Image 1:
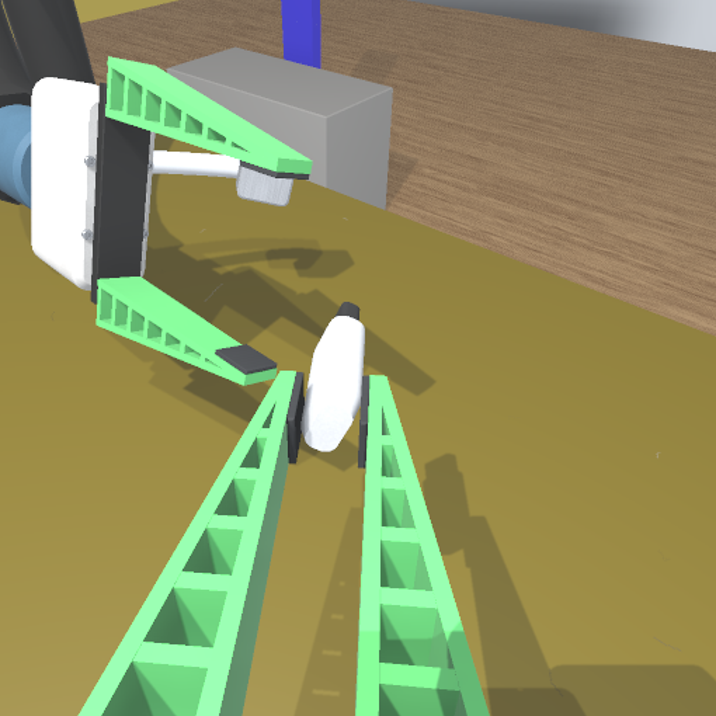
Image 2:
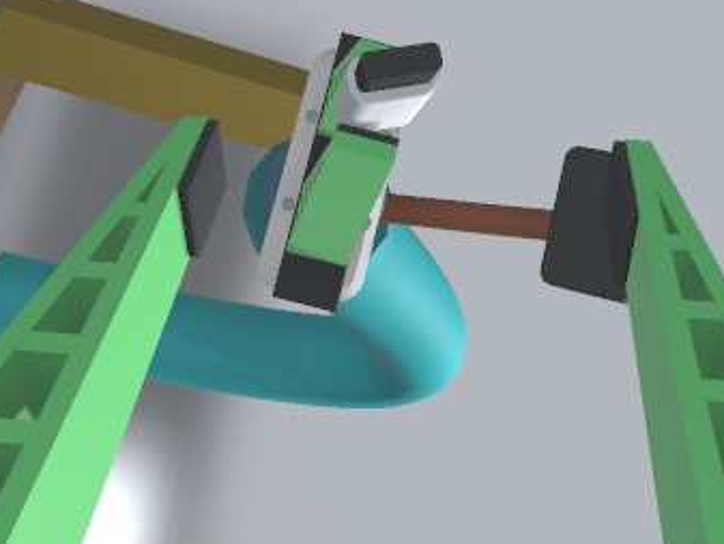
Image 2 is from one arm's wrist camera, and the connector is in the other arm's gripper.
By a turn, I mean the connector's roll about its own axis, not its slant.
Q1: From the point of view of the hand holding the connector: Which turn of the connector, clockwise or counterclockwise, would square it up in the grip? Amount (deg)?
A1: Counterclockwise, 24°
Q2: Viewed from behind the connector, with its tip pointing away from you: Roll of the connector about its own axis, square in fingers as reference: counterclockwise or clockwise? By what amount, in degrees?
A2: Clockwise, 24°
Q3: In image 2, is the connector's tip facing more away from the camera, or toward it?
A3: Toward
